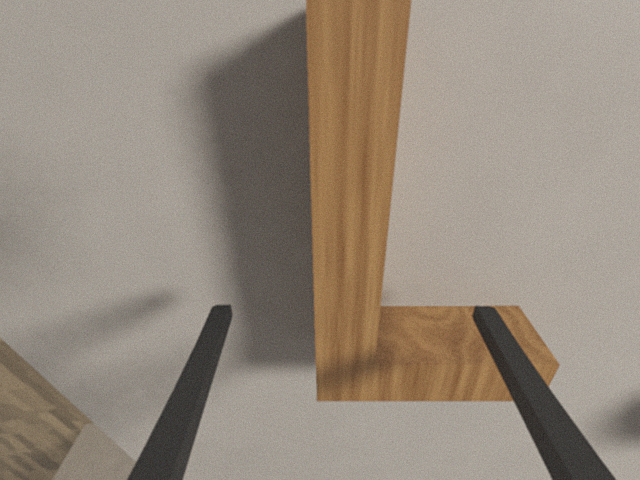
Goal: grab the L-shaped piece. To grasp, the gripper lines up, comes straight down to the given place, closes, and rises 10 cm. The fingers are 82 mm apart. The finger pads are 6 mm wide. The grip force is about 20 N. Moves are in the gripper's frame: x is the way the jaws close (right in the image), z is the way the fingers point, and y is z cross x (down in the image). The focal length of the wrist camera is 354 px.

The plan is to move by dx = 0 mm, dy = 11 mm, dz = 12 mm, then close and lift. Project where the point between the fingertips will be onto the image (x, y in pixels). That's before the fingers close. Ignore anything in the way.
[349, 310]

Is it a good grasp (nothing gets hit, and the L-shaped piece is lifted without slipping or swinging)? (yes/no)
yes
